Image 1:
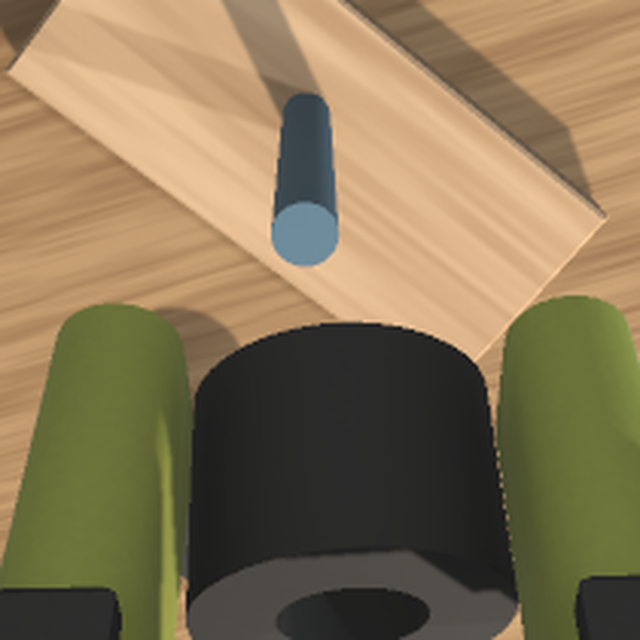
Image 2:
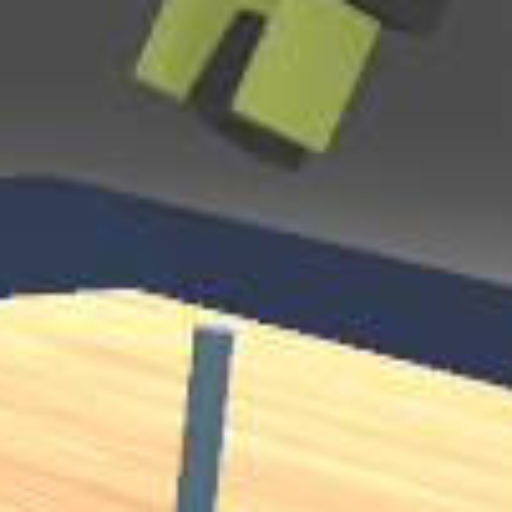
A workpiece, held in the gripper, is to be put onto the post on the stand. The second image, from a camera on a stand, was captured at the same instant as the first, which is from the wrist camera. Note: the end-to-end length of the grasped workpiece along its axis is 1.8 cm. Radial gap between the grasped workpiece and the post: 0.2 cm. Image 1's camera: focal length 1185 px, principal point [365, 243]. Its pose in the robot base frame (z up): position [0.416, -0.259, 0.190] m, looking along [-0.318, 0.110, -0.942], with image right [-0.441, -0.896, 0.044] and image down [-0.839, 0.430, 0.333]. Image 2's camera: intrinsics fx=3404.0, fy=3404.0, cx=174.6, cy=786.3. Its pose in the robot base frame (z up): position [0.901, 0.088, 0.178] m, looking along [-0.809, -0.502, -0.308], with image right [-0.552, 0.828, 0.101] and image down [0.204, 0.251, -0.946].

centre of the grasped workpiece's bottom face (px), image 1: [341, 405]
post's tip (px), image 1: [305, 235]
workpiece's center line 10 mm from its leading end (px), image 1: [347, 515]
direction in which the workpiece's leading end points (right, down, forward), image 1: [-0.06, -0.77, 0.63]
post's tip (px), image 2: [214, 327]
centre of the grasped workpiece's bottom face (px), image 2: [240, 134]
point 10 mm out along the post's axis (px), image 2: [220, 272]
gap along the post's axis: 34.5 mm
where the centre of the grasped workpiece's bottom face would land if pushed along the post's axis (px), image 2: [220, 323]
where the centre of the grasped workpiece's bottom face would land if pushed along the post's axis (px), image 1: [333, 261]

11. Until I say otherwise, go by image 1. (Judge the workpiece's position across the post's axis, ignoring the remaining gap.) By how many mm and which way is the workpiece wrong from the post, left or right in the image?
3.1 mm right

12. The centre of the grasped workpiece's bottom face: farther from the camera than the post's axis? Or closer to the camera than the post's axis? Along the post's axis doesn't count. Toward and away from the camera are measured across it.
farther

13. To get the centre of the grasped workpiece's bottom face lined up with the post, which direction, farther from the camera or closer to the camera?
closer

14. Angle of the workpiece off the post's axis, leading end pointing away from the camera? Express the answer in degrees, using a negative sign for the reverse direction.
-31

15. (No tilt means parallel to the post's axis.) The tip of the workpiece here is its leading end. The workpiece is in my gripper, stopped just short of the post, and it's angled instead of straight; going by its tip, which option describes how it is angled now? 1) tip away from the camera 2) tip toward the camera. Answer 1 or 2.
2

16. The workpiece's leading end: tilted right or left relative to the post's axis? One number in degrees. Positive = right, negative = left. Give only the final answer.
-1

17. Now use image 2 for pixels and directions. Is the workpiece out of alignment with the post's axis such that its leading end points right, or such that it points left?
left

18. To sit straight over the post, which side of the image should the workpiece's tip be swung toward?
Right

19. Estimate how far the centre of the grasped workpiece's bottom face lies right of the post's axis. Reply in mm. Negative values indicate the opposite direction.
1.0

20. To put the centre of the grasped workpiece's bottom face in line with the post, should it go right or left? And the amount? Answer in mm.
1.0 mm left
